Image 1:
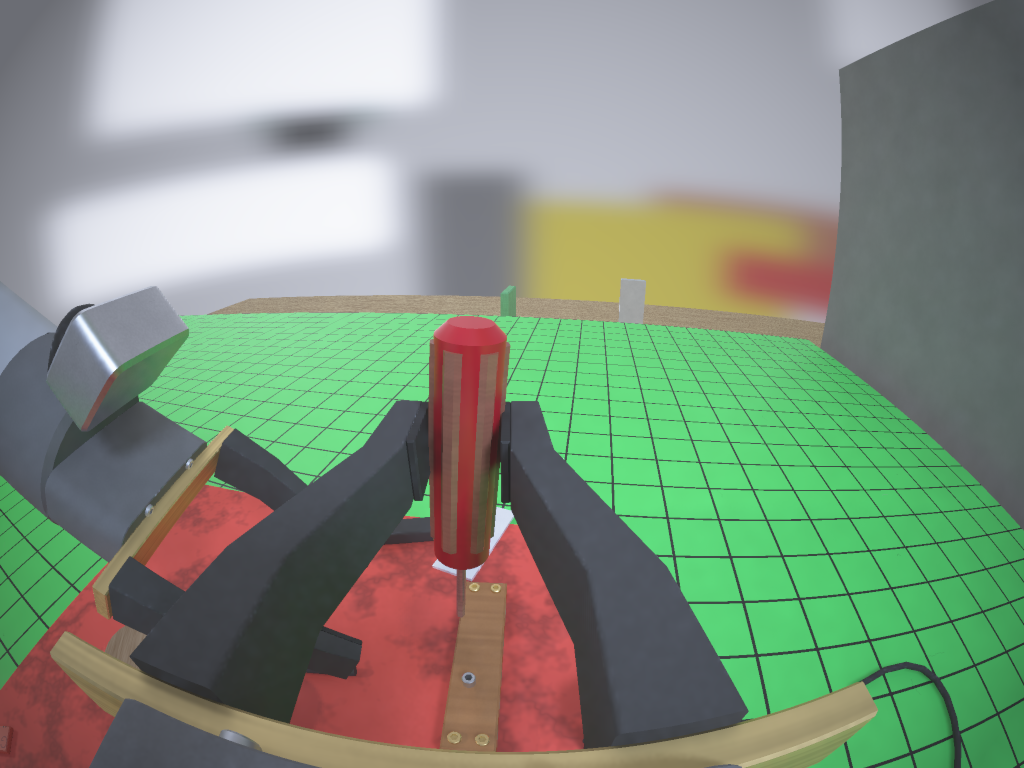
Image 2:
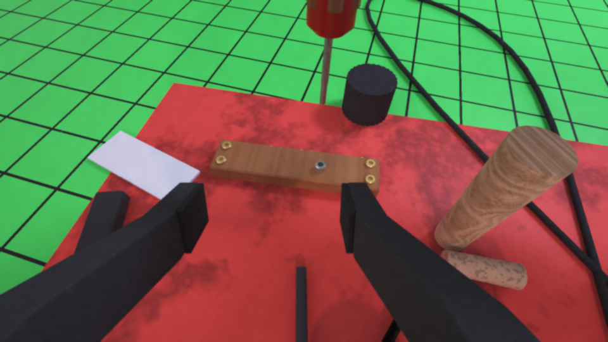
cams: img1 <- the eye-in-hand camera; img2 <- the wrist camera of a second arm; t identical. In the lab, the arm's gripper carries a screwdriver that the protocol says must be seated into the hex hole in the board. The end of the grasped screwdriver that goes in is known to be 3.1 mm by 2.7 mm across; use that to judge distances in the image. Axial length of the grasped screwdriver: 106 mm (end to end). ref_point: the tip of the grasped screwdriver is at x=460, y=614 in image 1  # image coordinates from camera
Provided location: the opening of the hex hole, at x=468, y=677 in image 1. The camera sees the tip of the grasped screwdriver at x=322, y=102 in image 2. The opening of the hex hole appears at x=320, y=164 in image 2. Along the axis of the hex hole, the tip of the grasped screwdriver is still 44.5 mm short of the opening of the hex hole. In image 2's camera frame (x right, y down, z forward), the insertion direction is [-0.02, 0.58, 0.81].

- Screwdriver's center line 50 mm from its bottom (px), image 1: x=462, y=511
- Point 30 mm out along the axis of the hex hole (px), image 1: x=463, y=640
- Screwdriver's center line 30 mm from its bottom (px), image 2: x=329, y=34
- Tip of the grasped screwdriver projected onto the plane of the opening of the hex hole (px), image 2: x=317, y=163
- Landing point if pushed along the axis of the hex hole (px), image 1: x=468, y=673
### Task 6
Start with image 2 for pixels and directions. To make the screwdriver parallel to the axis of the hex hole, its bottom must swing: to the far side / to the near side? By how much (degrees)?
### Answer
Far side, 5°
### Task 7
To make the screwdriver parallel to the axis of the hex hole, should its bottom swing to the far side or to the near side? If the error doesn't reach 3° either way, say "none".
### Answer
Far side
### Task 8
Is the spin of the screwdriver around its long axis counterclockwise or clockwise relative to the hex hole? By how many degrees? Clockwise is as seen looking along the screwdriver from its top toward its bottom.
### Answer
Can't tell exactly from this view: somewhere between 26° clockwise and 13° counterclockwise. A closer look or another angle would help.
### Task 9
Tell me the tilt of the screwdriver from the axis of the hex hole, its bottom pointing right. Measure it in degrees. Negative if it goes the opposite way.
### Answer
0
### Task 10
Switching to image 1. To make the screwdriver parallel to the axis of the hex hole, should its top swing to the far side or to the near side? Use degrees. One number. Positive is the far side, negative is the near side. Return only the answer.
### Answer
1
